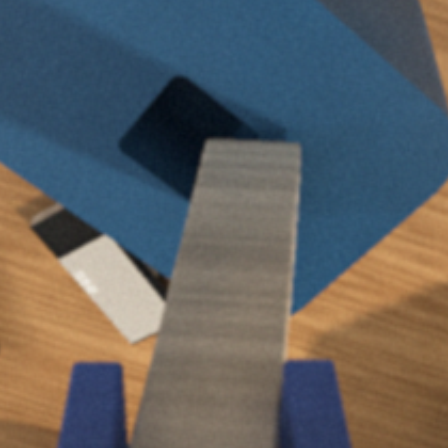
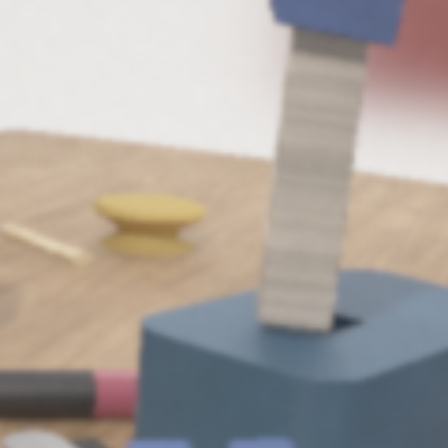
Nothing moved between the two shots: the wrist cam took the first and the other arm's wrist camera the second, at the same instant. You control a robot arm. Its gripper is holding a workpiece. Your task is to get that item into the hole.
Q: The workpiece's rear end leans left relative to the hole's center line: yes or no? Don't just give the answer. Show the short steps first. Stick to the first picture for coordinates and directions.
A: Leading end at (252, 180)
50 mm back along its center line: (222, 375)
If it were straight, that would be at (238, 386)
The difference has a component of 17.7 px left
At about 8.13 px/mm, that's 17.7 / 8.13 = 2.2 mm
Its rear end leans asin(2.2 / 50) = 3° that way, so its leading end points right
So: yes
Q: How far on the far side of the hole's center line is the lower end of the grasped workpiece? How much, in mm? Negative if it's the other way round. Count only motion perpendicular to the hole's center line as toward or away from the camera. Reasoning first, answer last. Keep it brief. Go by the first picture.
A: The first picture: leading end at (252, 180), hole at (187, 141)
The second picture: leading end at (291, 322), hole at (314, 319)
Let g be the gap along the axis, d the offset away from the first picture's camera, and s the offset to the right in the first picture
s ≈ 11.3 mm
In the first picture it looks 4.1 mm out along the axis: 0.48 g + 0.88 d - 0.07 s = 4.1
In the second picture it looks -1.2 mm out along the axis: 0.97 g - 0.26 s = -1.2
Solving: g = 1.8 mm, d = 4.6 mm
So: 4.6
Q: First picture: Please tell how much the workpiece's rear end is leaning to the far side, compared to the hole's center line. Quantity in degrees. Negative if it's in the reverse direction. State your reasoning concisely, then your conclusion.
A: Leading end at (252, 180)
50 mm back along its center line: (222, 375)
If it were straight, that would be at (238, 386)
The difference has a component of 8.5 px to the near side
At about 6.03 px/mm, that's 8.5 / 6.03 = 1.4 mm
Its rear end leans asin(1.4 / 50) = 2° that way, so its leading end points to the far side
So: -2
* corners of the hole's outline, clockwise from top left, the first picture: (178, 70), (263, 136), (196, 206), (113, 146)
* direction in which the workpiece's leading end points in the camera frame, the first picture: [0.12, -0.61, 0.78]
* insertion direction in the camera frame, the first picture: [0.08, -0.64, 0.77]
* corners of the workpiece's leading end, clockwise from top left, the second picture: (259, 312), (319, 319), (325, 333), (261, 326)
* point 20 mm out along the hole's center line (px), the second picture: (323, 230)
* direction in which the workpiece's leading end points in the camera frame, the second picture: [-0.11, 0.95, 0.30]
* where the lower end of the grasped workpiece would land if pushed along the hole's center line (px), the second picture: (290, 330)
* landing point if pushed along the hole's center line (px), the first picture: (253, 175)
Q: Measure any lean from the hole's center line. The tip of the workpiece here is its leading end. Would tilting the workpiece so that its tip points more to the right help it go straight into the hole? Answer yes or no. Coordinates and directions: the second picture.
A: yes
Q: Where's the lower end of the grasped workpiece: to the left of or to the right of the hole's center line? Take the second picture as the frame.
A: left
